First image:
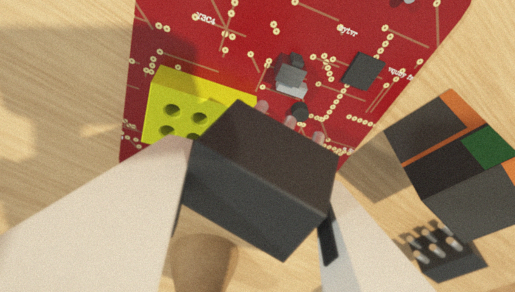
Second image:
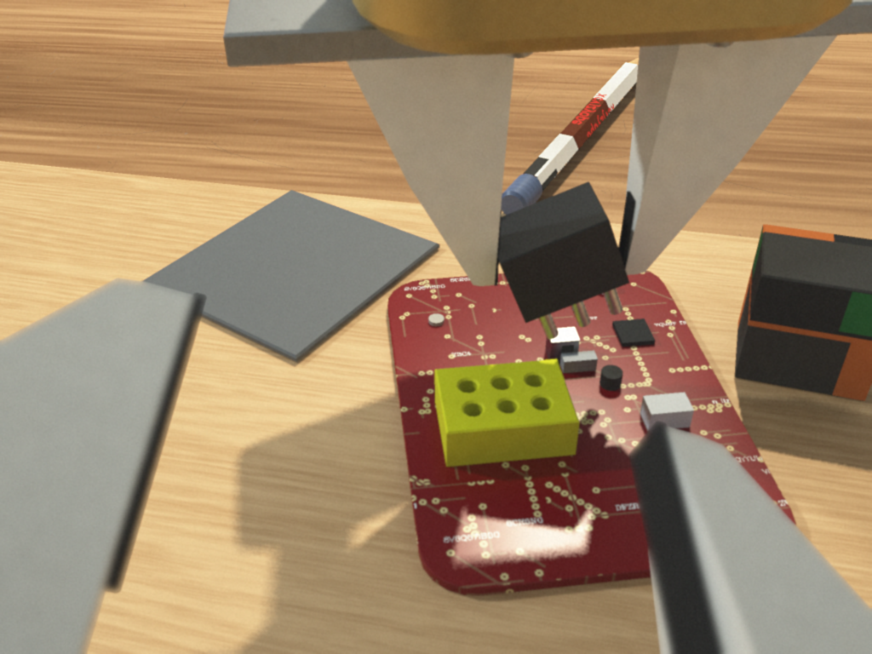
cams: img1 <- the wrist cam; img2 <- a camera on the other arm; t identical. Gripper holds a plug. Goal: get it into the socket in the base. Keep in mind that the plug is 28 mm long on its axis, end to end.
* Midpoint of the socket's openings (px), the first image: (196, 129)
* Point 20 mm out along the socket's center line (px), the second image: (508, 325)
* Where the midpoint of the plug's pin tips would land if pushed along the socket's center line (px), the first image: (281, 110)
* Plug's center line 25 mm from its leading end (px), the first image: (249, 195)
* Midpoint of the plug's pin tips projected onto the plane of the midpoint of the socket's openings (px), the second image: (576, 345)
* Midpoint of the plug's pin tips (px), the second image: (580, 312)
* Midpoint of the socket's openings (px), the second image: (504, 393)
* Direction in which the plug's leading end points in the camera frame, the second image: [0.37, 0.70, 0.61]

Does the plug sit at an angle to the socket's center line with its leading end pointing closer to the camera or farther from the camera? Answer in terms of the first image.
Farther
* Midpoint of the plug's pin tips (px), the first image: (283, 132)
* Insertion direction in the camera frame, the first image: [-0.01, -0.65, 0.76]
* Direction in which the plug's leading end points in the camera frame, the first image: [0.33, -0.52, 0.79]

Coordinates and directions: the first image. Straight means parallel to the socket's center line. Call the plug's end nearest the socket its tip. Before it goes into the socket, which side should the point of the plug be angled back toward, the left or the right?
It should be angled back toward the left.

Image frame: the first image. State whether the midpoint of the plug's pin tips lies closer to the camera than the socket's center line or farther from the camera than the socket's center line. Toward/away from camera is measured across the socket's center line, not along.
Closer

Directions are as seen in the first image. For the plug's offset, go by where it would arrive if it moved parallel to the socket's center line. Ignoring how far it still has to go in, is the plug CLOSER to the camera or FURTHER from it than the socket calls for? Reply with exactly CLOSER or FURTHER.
CLOSER
